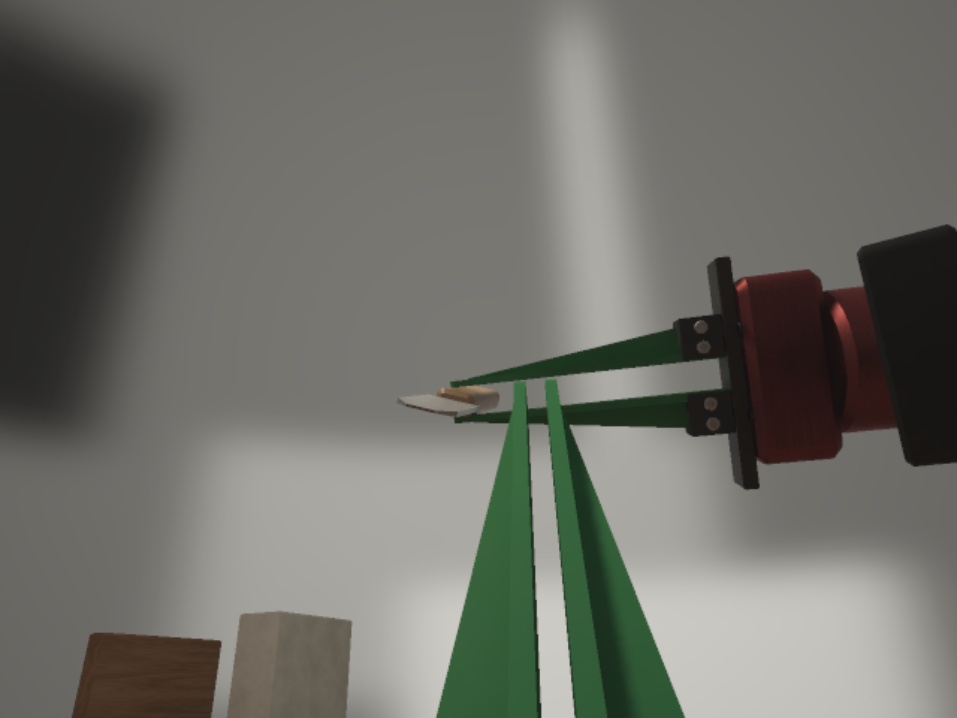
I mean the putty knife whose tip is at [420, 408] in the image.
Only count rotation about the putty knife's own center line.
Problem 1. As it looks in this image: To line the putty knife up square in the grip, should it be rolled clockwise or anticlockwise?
anticlockwise
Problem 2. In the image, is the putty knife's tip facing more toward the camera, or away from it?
toward
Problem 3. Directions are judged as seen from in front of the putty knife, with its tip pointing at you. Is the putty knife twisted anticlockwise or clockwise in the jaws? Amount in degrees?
clockwise, 19 deg
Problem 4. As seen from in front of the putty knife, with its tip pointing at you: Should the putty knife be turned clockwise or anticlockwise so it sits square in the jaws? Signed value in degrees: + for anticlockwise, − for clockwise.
19
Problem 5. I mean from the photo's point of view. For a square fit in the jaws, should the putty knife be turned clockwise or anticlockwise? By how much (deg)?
anticlockwise, 19 deg
